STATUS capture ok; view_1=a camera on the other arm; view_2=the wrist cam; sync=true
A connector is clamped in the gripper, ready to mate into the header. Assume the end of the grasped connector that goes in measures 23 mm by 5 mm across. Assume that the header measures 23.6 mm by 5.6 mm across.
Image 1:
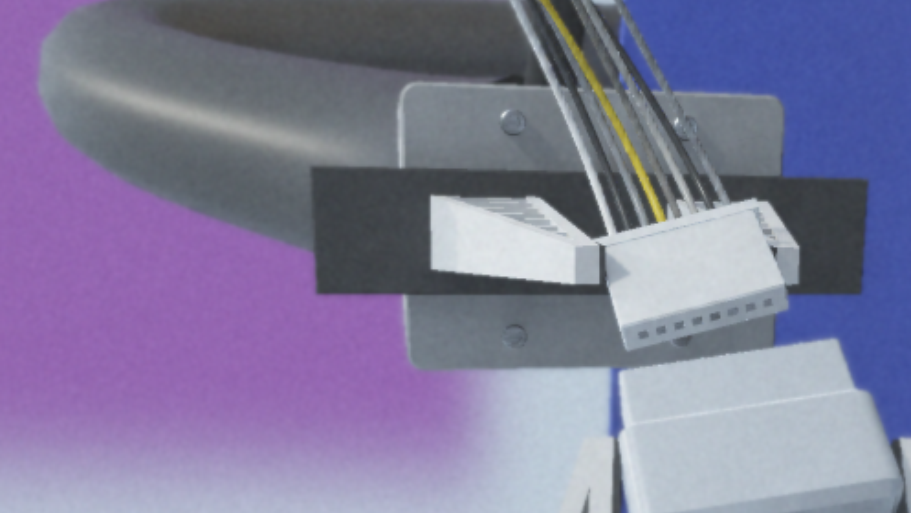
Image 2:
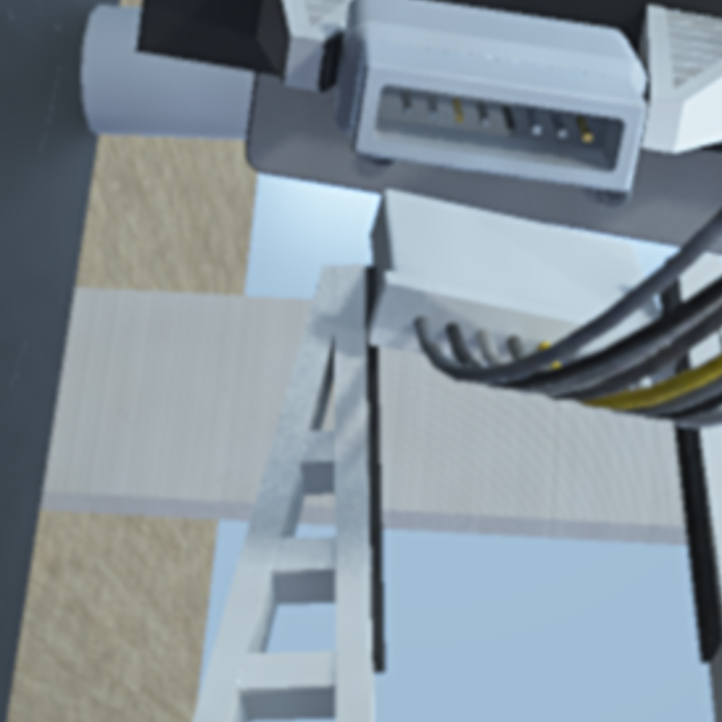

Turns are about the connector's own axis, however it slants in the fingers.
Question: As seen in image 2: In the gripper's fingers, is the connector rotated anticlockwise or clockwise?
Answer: Clockwise
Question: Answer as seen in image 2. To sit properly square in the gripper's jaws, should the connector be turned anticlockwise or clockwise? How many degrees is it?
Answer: Anticlockwise, 16 degrees
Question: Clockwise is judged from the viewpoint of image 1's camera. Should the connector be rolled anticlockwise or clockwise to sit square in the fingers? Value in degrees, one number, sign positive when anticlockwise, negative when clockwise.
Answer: -16
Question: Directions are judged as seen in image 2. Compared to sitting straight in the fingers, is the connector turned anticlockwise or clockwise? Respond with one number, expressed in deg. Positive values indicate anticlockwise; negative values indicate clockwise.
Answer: -16
